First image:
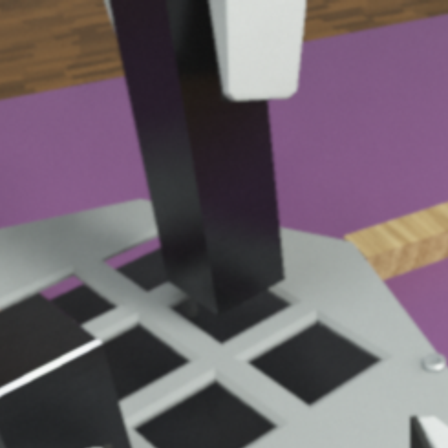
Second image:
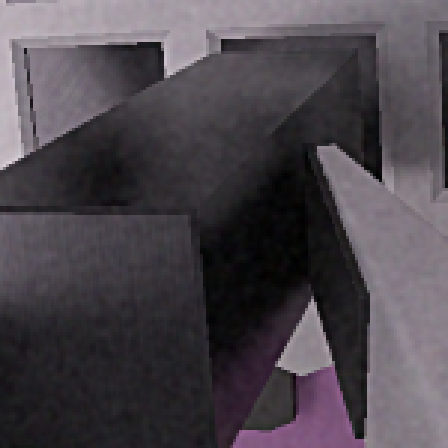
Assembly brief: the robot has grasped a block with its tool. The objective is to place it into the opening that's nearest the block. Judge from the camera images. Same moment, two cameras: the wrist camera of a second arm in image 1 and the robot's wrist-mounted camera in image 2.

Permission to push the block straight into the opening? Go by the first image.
Yes. It's lined up and straight, so push it straight in.

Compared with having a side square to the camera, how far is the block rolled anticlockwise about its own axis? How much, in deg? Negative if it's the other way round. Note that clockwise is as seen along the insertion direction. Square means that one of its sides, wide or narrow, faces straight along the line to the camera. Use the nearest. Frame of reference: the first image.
33
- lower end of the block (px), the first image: (226, 281)
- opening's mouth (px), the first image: (229, 301)
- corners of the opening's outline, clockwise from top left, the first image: (166, 302), (236, 266), (292, 301), (220, 341)
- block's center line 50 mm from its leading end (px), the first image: (199, 108)
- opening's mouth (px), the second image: (300, 115)
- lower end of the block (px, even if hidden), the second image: (288, 123)
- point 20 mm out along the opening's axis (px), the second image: (273, 143)
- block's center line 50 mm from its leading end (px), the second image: (200, 213)
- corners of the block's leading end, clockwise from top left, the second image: (215, 55), (355, 51), (362, 192), (225, 192)
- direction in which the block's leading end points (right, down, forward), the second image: [0.26, -0.25, 0.93]
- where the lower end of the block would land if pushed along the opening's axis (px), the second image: (297, 114)
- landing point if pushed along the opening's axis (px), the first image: (229, 302)
